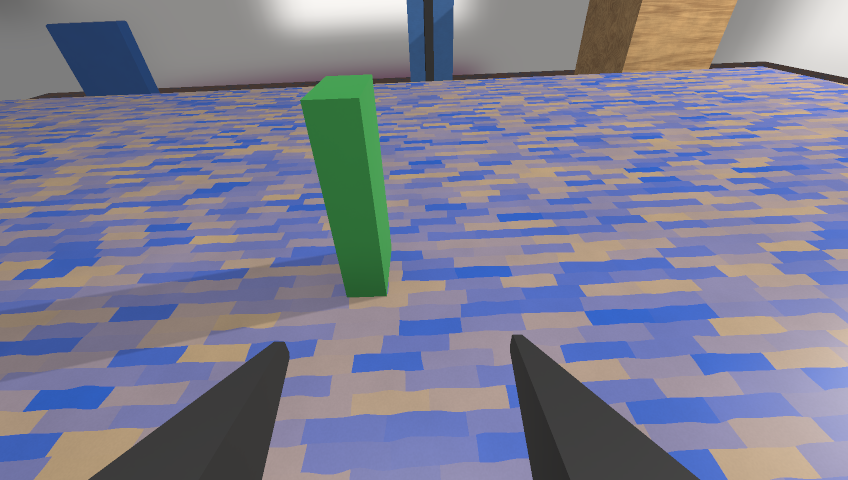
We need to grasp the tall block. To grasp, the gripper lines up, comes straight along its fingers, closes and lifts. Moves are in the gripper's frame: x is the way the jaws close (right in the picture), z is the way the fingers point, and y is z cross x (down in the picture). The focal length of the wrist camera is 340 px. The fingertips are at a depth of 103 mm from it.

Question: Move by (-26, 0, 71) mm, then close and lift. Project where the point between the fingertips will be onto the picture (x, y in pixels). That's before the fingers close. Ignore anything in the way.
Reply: (351, 220)

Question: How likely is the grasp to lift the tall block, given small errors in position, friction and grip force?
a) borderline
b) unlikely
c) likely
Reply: b
